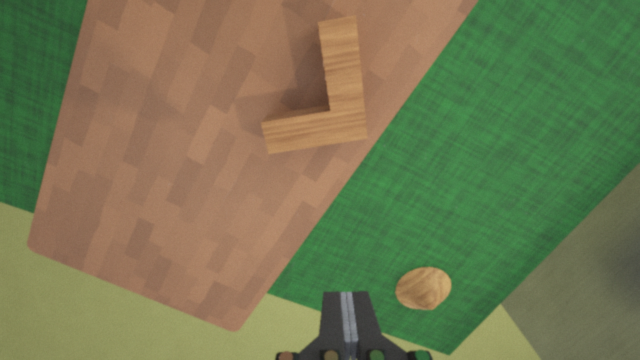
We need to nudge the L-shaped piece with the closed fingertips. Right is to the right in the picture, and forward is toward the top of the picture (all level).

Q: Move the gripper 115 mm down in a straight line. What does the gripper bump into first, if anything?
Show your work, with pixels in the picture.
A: Path of the gripper's tip: (345, 300) to (333, 189)
Height above the table: 139 mm to 24 mm
Nothing is in the way.
Answer: Nothing
